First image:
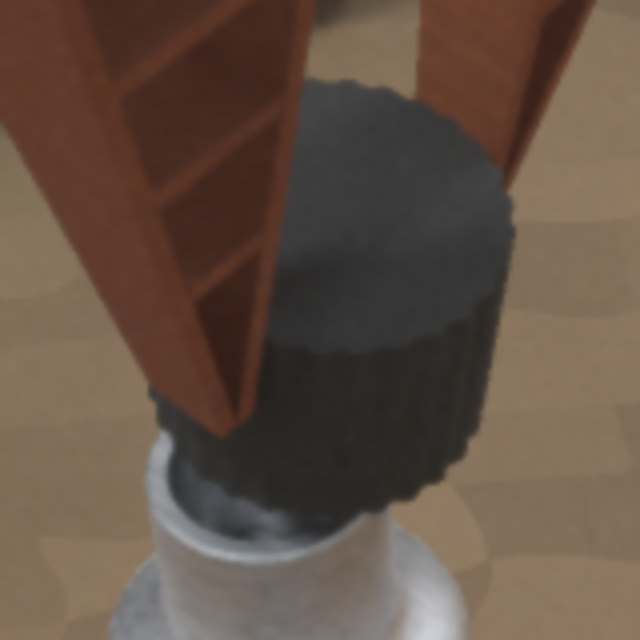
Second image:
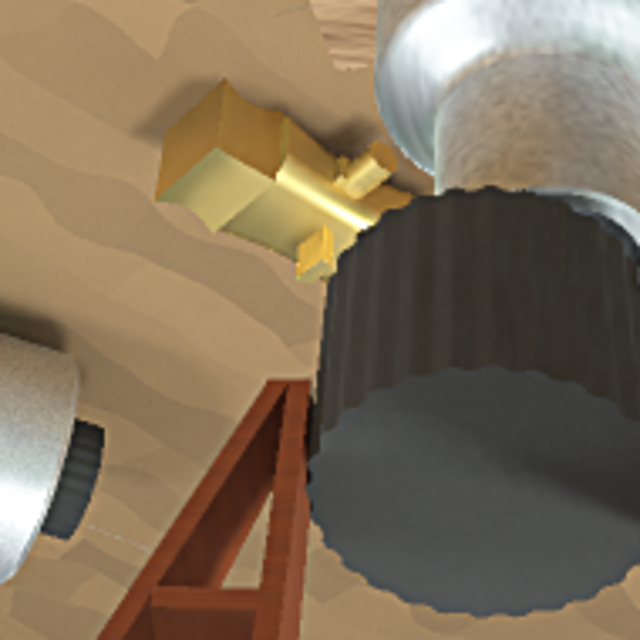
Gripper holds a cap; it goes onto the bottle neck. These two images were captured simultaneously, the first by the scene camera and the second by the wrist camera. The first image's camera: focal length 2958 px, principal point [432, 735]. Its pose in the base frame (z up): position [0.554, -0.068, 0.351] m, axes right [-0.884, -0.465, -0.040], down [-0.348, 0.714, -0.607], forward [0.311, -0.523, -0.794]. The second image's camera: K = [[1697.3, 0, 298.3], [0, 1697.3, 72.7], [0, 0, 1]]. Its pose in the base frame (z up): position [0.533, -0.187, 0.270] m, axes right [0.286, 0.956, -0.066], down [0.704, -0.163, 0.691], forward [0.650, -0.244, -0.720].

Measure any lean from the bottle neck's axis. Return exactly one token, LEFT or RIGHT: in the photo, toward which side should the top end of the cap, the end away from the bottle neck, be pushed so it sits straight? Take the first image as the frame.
LEFT
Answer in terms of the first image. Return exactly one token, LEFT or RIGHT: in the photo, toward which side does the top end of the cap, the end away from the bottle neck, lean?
RIGHT
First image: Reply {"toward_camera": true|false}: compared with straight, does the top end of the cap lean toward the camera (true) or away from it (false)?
{"toward_camera": true}
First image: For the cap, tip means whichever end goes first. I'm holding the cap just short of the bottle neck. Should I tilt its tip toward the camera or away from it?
Toward the camera.
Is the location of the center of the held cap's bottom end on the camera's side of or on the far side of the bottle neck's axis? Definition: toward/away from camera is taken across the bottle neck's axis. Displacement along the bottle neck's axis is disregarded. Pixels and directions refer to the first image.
far side
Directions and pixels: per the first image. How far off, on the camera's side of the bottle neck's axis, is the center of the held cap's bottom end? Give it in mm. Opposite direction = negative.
-3.0
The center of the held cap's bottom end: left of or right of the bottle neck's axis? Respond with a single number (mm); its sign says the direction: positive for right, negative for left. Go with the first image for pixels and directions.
4.9
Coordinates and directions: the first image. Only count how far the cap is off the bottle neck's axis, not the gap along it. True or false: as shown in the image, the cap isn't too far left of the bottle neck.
True
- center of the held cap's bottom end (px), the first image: [317, 382]
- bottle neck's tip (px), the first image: [266, 466]
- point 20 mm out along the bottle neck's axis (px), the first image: [244, 290]
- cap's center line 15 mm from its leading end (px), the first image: [329, 262]
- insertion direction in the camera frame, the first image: [0.04, 0.61, 0.79]
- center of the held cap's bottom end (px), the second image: [484, 312]
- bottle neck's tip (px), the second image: [547, 266]
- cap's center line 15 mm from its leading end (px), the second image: [486, 442]
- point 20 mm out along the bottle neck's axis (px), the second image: [557, 460]
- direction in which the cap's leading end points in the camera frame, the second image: [0.08, -0.56, 0.83]
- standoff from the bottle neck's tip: 6.1 mm
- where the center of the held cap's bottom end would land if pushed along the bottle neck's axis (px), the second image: [484, 257]
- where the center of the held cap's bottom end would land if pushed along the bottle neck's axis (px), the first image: [322, 434]
